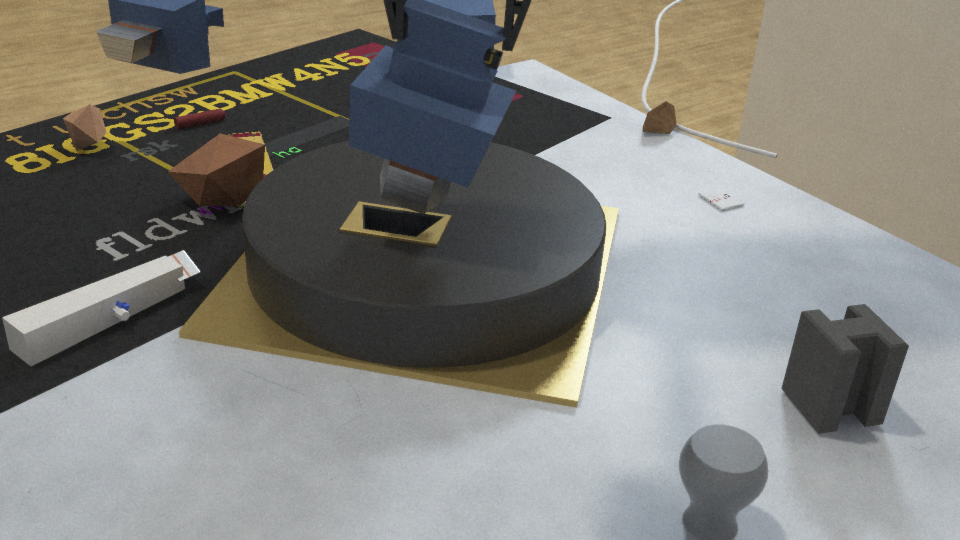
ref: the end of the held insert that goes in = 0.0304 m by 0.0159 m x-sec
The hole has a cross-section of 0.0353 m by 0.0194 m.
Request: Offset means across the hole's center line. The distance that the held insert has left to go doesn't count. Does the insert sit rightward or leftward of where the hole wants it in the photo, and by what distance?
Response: Rightward, 4.5 mm
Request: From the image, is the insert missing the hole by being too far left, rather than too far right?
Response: No
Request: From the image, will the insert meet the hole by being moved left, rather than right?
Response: Yes
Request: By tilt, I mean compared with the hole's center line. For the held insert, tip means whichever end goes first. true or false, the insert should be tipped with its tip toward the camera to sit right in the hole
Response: true
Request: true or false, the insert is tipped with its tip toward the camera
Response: false
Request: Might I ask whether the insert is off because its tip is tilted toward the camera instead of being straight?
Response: No
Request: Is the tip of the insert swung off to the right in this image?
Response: No.
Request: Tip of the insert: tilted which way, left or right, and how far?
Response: 12° to the left
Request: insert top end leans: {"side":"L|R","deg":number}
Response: {"side":"R","deg":12}
